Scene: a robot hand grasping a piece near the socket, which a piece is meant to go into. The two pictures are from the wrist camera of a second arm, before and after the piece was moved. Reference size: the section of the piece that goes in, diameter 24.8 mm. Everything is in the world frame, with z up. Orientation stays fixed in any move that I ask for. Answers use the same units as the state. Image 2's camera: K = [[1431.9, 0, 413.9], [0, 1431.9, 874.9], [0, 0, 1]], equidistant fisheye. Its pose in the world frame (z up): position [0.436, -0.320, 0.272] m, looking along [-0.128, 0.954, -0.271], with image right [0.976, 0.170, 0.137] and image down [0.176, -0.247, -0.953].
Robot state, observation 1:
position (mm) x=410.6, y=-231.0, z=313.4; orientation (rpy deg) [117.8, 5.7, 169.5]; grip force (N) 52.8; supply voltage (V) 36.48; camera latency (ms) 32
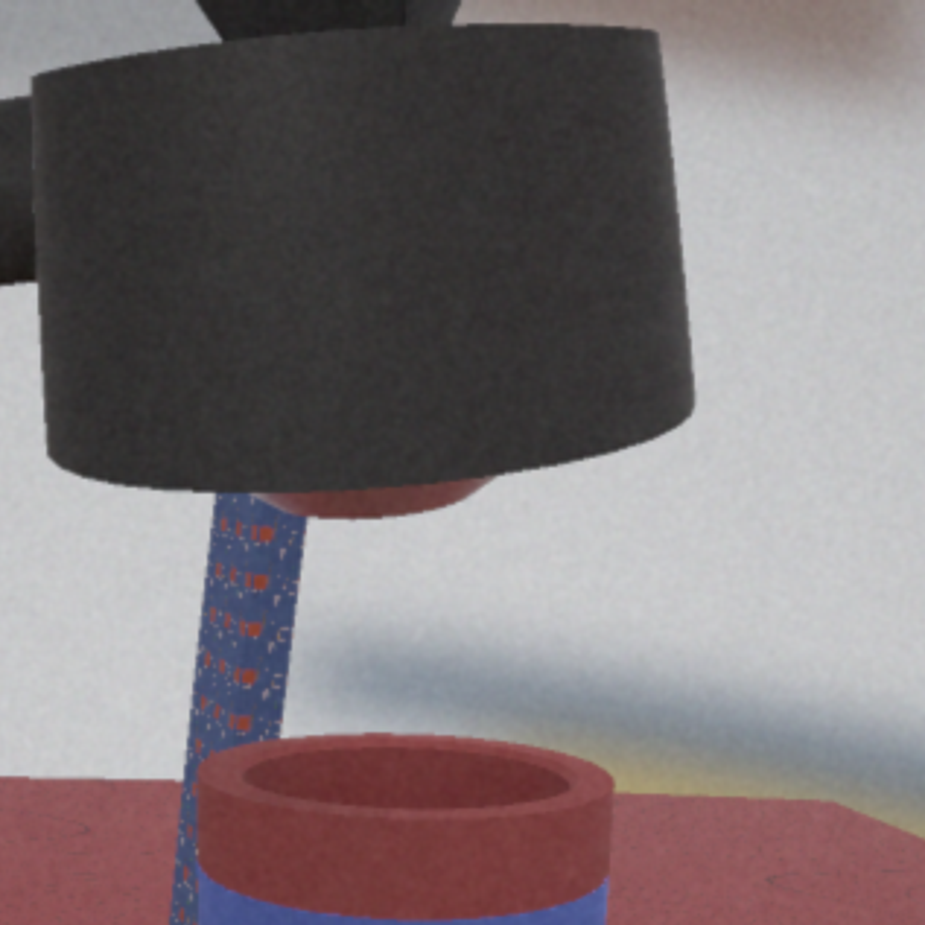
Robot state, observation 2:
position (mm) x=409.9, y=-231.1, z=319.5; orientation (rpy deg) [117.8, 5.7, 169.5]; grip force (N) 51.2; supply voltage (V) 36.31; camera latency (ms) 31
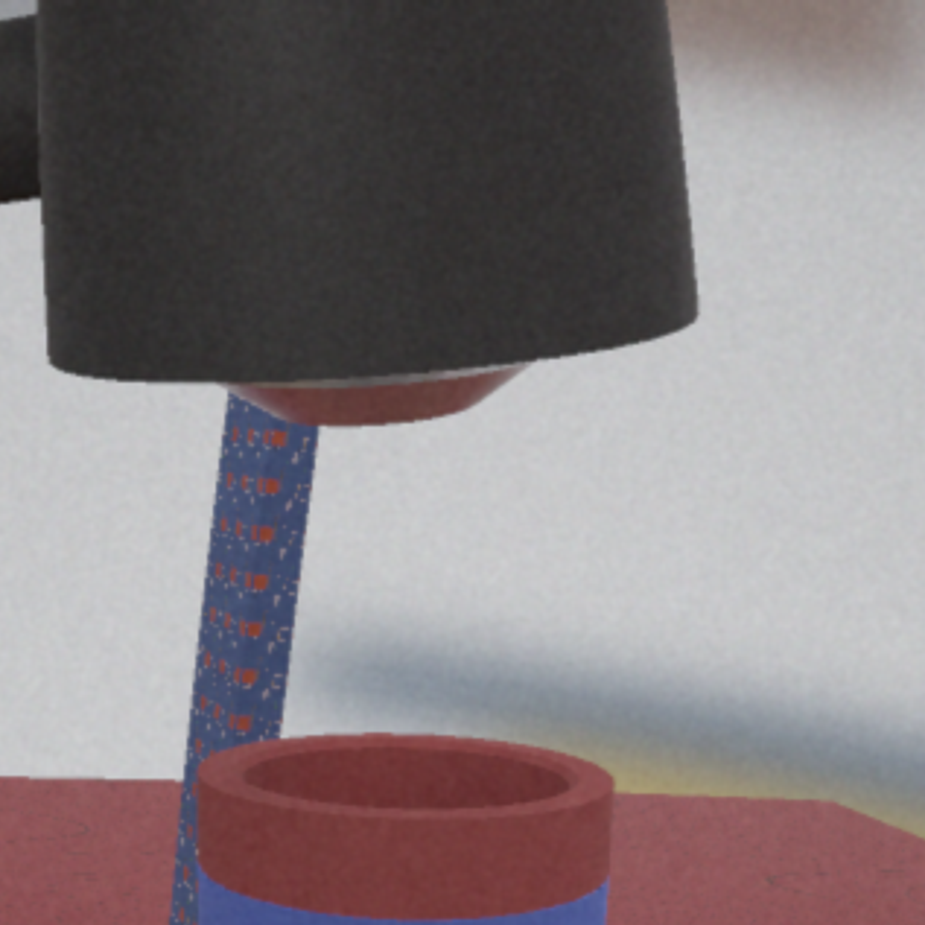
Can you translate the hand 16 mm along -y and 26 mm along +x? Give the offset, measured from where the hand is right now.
x=26.0, y=-16.0, z=0.0

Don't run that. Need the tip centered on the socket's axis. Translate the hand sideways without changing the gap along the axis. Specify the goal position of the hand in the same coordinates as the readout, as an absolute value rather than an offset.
x=411.0, y=-221.4, z=319.8
